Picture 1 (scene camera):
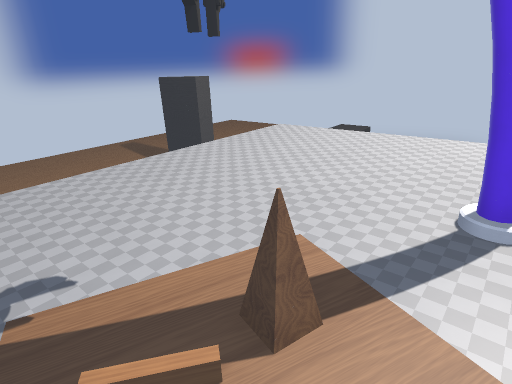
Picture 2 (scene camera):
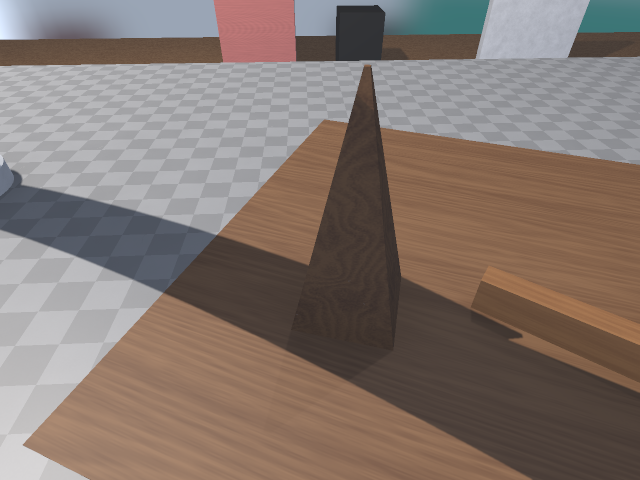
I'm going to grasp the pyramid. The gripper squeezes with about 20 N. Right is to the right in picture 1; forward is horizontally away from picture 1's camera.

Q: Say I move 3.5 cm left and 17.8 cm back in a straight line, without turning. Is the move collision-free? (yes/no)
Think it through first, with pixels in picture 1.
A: Path of the gripper's tip: [205, 34] to [81, 2]
Height above the table: 25.6 cm to 25.6 cm
Nothing is in the way.
Answer: yes
